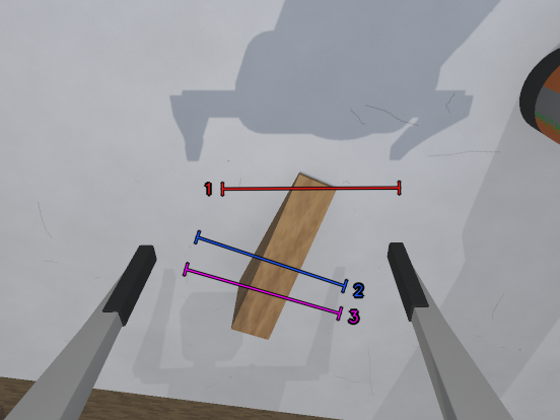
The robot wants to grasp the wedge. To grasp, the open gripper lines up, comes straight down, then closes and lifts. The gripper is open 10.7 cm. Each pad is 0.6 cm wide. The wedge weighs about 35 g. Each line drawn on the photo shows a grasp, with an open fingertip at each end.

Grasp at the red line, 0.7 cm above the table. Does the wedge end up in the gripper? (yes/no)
no
